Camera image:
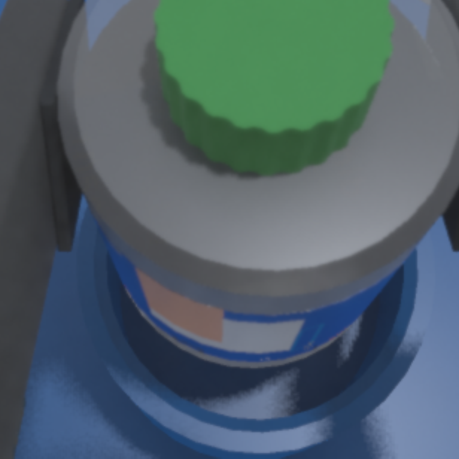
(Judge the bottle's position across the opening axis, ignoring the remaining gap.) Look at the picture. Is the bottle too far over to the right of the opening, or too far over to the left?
left
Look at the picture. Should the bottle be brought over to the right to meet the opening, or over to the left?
right
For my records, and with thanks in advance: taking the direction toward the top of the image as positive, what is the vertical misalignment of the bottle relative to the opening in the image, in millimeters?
+2 mm
